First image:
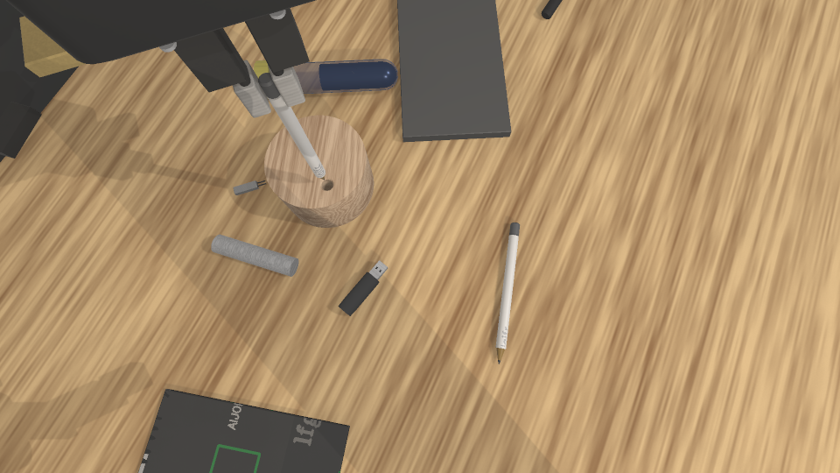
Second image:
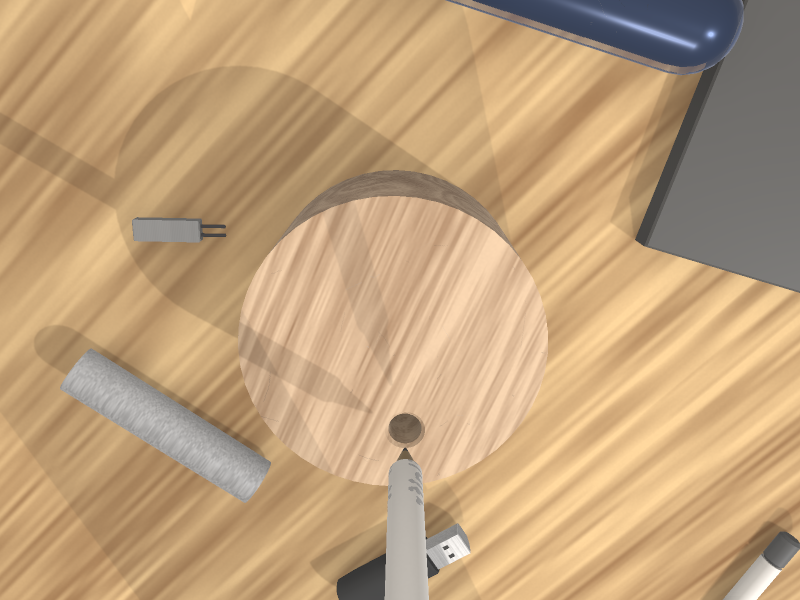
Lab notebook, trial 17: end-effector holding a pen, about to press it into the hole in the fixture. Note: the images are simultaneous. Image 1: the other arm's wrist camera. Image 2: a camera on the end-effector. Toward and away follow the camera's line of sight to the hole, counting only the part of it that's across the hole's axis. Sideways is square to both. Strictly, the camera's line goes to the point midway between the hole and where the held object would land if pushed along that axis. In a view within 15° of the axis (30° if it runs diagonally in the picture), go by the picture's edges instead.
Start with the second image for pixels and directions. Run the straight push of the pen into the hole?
Yes. It's lined up and straight, so push it straight in.
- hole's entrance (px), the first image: (326, 184)
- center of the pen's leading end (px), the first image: (324, 179)
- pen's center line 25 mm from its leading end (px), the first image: (314, 162)
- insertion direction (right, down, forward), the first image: [0.01, 0.27, 0.96]
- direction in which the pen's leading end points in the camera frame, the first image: [0.01, 0.28, 0.96]
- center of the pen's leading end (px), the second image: (405, 448)
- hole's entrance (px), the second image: (404, 430)
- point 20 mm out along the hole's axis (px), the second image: (405, 474)
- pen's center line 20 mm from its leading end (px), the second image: (405, 498)
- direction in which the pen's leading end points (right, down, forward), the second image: [0.00, -0.30, 0.96]
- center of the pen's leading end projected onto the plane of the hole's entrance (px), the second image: (404, 430)
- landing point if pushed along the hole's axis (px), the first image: (327, 184)
